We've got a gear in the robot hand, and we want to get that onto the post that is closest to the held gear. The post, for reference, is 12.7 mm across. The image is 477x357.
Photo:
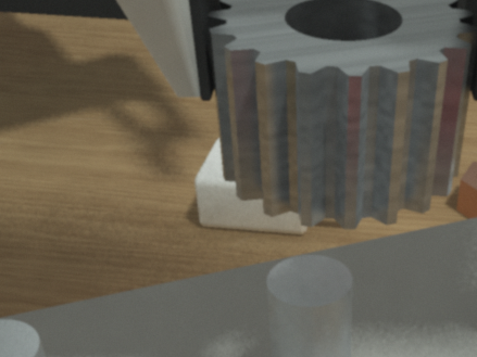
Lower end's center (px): (340, 160)
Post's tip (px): (309, 279)
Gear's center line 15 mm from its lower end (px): (343, 44)
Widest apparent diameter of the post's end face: 86 px
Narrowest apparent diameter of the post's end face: 52 px
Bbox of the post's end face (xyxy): [267, 254, 352, 306]
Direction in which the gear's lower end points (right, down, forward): [-0.02, 0.74, 0.67]
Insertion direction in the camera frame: [-0.01, 0.76, 0.65]
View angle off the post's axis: 53 degrees
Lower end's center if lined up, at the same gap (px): (306, 148)
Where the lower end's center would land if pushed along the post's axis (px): (339, 293)
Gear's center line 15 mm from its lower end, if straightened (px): (341, 42)
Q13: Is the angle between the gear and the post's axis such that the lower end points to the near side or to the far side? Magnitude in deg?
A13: Far side, 2 degrees
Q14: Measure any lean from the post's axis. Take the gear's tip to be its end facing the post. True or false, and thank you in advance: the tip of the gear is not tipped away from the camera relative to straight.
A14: False
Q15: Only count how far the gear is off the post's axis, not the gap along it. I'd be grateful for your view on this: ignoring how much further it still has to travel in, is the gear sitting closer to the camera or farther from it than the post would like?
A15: closer
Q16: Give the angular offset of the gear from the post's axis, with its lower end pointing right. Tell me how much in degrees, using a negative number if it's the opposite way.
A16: -1
